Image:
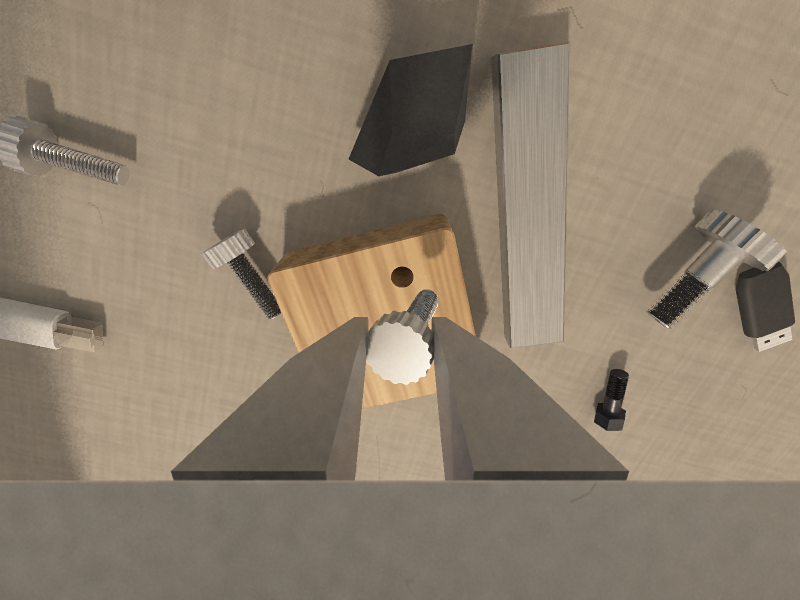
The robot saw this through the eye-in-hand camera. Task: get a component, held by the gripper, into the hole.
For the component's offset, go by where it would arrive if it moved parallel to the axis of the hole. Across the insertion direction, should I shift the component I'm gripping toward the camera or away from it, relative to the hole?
I should shift it toward the camera.

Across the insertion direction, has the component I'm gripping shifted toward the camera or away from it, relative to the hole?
It has shifted away from the camera.

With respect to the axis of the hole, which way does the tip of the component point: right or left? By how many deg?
17 deg right

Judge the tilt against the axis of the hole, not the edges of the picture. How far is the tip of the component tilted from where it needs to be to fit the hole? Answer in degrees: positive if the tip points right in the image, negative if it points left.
+17°

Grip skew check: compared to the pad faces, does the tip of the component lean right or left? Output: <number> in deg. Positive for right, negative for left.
17
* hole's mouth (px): (402, 277)
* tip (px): (427, 299)
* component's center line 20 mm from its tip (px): (412, 326)
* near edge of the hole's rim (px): (401, 266)
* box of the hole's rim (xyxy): [390, 266, 413, 287]
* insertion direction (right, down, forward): [0.00, -0.41, 0.91]
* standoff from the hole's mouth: 15 mm
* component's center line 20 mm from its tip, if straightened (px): (432, 326)
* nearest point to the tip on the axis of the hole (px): (402, 293)
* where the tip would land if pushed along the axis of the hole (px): (425, 283)
